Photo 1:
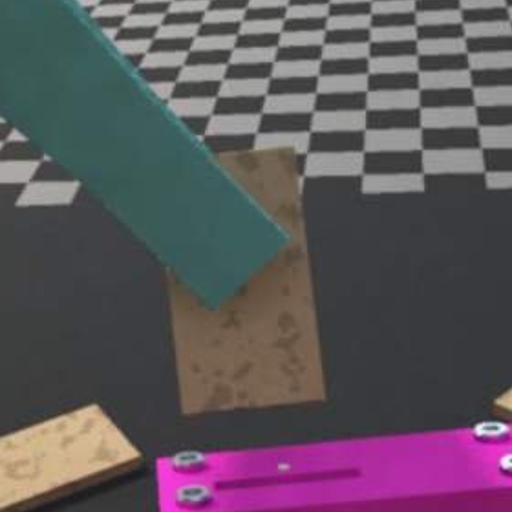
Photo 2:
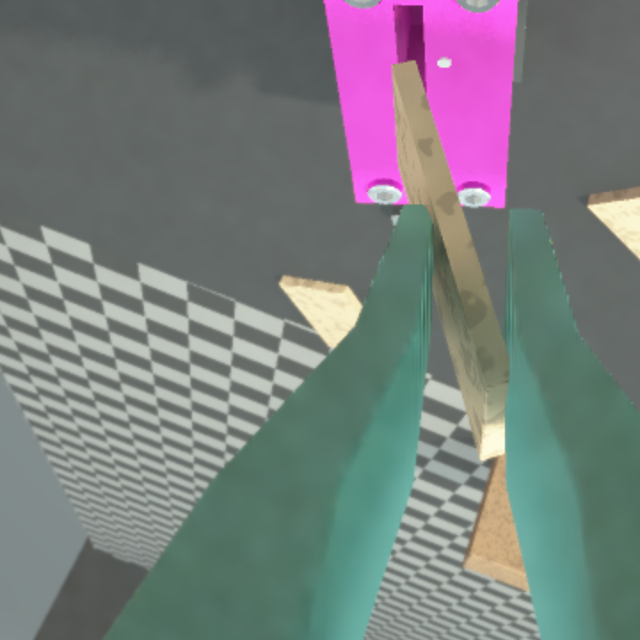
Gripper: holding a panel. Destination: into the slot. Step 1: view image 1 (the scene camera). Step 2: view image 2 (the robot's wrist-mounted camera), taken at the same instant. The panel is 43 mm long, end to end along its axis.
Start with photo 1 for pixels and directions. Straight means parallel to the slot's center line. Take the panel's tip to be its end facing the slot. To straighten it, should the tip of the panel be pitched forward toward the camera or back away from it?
The tip should be pitched back away from the camera.

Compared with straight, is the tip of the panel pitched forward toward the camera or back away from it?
The tip is pitched forward toward the camera.

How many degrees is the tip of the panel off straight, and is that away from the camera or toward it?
18°, toward the camera

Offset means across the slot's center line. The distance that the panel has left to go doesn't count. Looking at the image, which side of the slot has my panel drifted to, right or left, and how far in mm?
Left, 4 mm

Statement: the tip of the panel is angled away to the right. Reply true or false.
true
